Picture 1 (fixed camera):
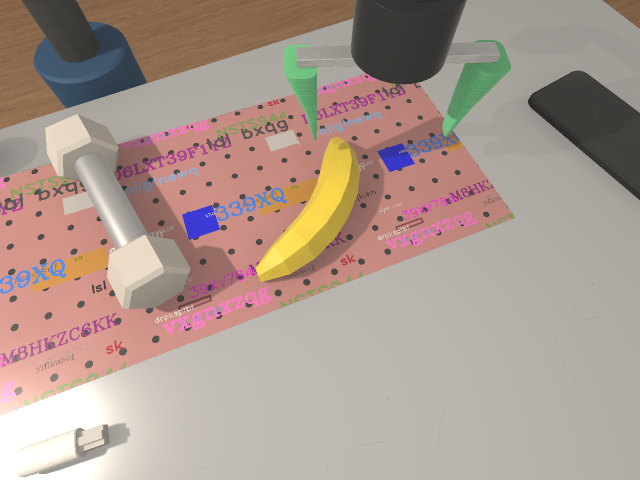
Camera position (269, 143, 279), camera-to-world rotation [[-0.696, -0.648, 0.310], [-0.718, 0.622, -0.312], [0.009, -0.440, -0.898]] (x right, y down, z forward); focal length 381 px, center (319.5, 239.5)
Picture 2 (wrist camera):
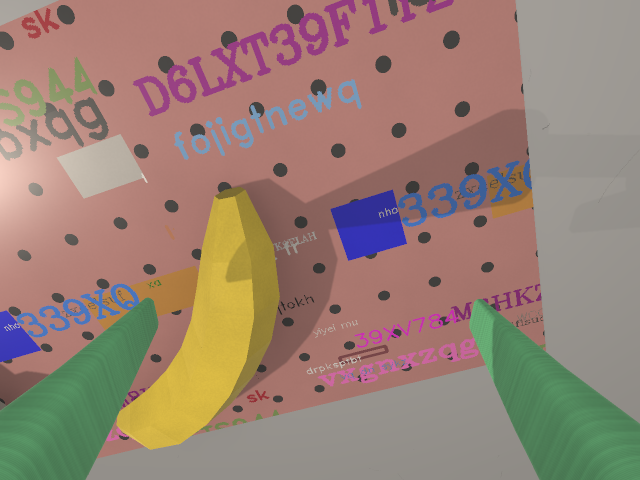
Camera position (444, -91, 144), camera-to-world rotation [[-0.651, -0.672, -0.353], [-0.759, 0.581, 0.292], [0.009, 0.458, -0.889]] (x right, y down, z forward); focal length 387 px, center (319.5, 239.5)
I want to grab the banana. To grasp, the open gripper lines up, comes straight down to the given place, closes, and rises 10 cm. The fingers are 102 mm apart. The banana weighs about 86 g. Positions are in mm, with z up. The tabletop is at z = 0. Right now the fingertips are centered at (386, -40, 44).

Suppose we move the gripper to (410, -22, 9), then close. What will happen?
It's held firmly, and lifts cleanly.
